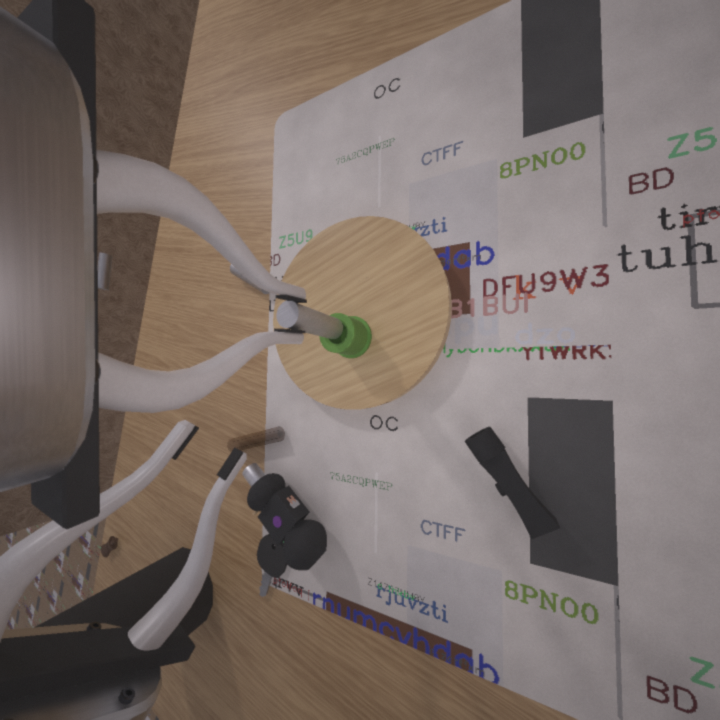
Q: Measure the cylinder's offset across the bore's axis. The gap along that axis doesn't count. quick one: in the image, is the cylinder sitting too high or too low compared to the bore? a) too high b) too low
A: a
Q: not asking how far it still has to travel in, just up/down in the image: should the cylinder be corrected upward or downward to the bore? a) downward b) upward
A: a
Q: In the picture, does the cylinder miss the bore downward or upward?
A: It misses upward in the picture.
